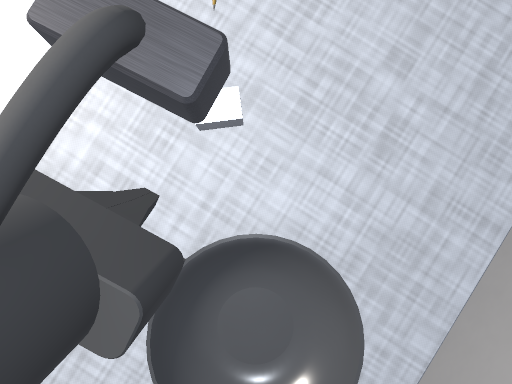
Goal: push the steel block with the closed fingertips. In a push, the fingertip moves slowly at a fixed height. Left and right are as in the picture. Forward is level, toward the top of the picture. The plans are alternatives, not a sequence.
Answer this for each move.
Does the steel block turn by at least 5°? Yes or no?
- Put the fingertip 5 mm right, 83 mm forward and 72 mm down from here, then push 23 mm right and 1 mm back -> No
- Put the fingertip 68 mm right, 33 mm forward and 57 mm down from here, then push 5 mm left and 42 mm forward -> Yes
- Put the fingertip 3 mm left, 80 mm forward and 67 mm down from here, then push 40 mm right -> No
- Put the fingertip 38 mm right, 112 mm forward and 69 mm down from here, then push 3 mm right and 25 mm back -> No
